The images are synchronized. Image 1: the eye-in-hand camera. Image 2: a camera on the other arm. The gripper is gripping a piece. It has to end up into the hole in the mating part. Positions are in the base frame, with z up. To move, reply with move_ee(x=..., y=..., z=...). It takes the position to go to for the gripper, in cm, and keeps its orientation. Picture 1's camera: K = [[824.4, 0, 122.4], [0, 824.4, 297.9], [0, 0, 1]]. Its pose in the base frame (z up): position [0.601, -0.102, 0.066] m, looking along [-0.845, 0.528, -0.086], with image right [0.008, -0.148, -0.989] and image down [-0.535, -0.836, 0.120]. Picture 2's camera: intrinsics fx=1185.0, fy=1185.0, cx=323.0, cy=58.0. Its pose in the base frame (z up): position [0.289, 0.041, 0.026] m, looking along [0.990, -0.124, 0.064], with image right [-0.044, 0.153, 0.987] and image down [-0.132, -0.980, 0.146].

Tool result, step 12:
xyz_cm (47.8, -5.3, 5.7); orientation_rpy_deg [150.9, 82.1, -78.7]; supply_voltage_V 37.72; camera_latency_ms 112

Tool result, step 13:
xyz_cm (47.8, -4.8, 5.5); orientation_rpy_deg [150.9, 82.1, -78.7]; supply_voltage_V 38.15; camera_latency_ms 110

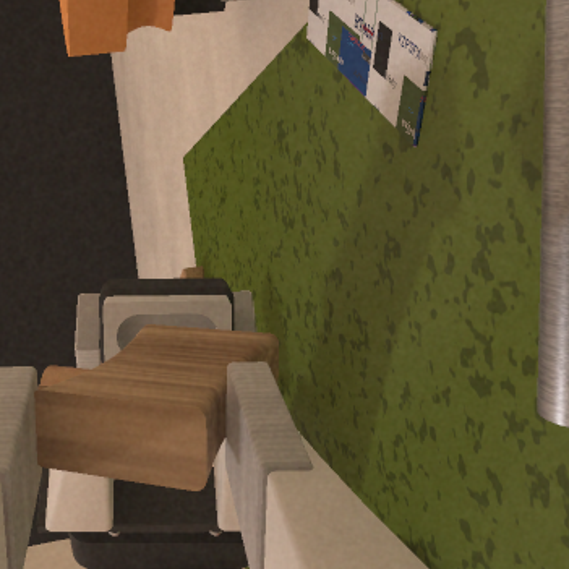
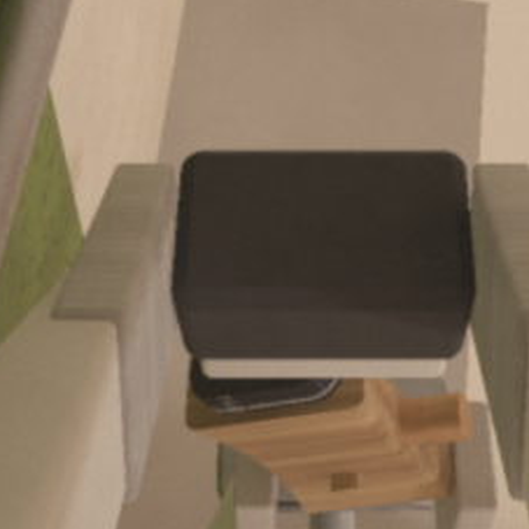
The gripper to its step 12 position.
move_ee(x=47.8, y=-5.3, z=5.7)

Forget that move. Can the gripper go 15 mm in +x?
move_ee(x=49.3, y=-4.8, z=5.5)
